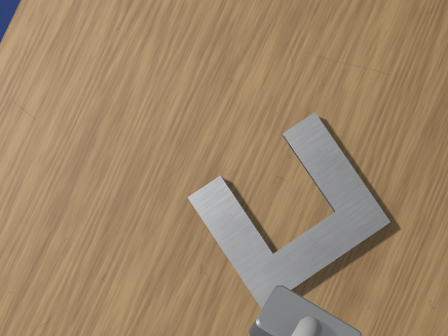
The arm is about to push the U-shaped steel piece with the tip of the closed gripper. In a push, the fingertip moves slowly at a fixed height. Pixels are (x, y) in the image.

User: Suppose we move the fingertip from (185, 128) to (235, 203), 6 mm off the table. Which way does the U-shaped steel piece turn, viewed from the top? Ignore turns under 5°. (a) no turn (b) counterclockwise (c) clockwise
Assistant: b
